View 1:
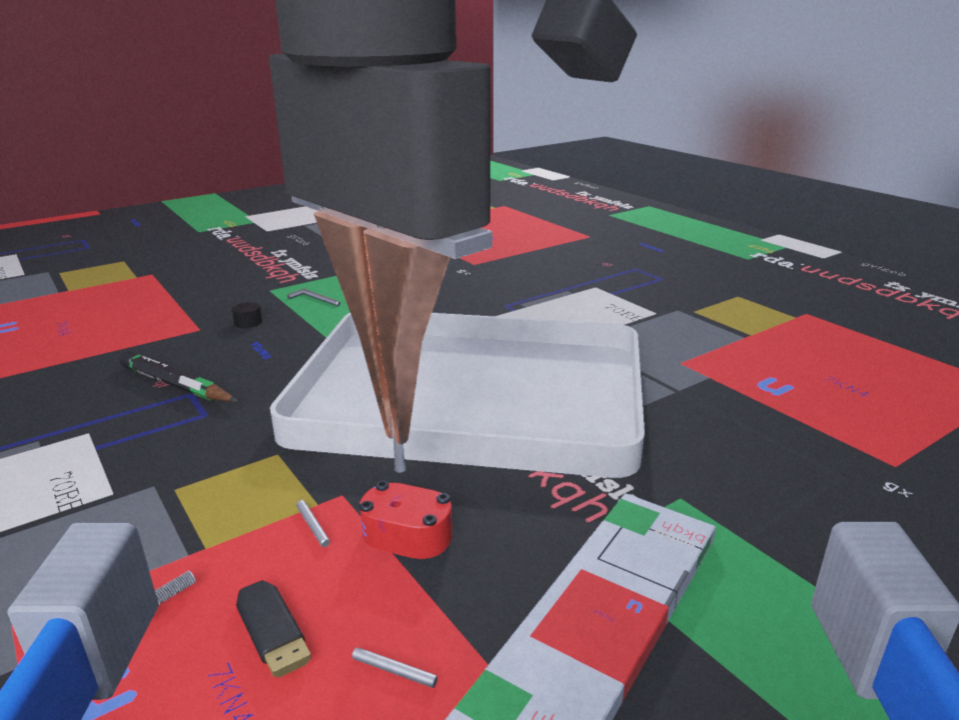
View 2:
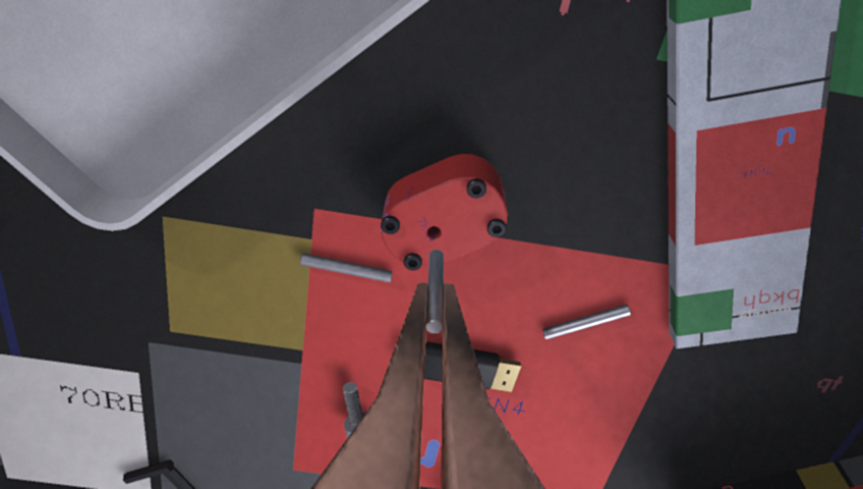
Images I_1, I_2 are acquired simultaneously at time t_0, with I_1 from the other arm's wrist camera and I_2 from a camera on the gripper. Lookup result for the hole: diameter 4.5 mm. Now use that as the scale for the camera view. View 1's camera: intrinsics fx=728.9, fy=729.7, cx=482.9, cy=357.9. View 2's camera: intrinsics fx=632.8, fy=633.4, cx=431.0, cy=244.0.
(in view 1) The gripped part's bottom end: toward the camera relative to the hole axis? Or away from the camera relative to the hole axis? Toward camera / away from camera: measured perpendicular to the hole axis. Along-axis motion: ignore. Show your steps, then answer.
View 1: tip at (400, 470), hole at (395, 503)
View 2: tip at (436, 255), hole at (433, 232)
Let g be the gap along the axis, d the offset away from view 1's camera, and s the offset to the right in view 1
s ≈ 2.9 mm
In view 1 it looks 13.9 mm out along the axis: 0.79 g + 0.61 d = 13.9
In view 2 it looks 6.5 mm out along the axis: 0.52 g - 0.49 d - 0.7 s = 6.5
Solving: g = 17.1 mm, d = 0.7 mm
=> away

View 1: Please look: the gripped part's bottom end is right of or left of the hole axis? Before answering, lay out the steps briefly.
Tip at (400, 470), hole at (395, 503)
Gap along the axis ≈ 17.0 mm
Pushed straight in, it lands at (402, 501)
Its miss has a component of 6.6 px right
Scale that way ≈ 2.29 px/mm
Offset = 6.6 / 2.29 = 2.9 mm
=> right

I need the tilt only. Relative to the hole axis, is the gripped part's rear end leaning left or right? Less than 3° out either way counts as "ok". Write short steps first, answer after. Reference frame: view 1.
Tip at (400, 470)
10 mm back along its center line: (398, 450)
If it were straight, that would be at (398, 450)
The difference has a component of 0.0 px right
At about 2.38 px/mm, that's 0.0 / 2.38 = 0.0 mm
Its rear end leans asin(0.0 / 10) = 0° that way
=> ok

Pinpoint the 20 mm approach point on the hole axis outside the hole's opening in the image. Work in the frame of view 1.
(393, 465)

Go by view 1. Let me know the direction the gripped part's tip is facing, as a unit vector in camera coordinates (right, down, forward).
[0.01, 0.89, 0.45]

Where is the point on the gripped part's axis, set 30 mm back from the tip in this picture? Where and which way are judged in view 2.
(434, 320)

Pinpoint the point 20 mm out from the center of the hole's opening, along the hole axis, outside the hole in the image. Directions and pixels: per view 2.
(432, 268)

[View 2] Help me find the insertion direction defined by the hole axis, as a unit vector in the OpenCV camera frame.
[0.02, -0.54, 0.84]

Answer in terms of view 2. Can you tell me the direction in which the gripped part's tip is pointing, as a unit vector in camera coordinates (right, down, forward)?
[0.02, -0.54, 0.84]

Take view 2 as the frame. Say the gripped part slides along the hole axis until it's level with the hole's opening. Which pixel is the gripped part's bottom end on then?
(437, 225)
